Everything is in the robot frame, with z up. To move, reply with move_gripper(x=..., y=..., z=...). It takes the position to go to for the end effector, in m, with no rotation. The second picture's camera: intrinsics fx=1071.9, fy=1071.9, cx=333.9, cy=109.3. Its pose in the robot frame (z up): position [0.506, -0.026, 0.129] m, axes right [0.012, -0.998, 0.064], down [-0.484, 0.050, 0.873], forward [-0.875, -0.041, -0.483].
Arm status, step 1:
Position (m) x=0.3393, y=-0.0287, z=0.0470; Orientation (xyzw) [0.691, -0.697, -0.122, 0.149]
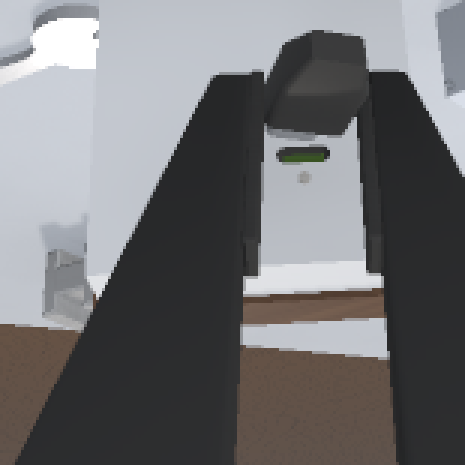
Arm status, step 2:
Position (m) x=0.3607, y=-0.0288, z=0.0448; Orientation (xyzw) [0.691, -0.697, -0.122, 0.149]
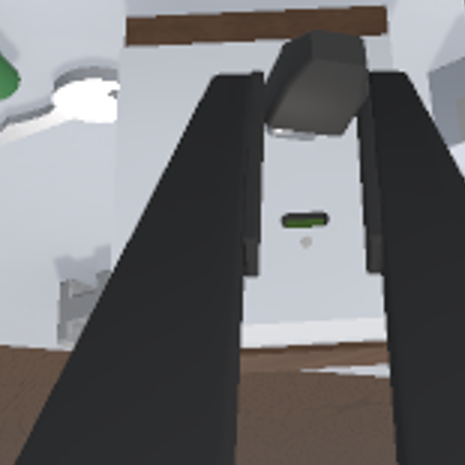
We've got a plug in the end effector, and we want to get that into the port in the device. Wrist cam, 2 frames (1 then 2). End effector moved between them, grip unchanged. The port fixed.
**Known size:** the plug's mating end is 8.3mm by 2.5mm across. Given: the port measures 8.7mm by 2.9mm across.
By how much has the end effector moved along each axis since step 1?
x=0.0214, y=-0.0001, z=-0.0022
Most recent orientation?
[0.691, -0.697, -0.122, 0.149]
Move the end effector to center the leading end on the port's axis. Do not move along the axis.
move_gripper(x=0.3607, y=-0.0306, z=0.0495)
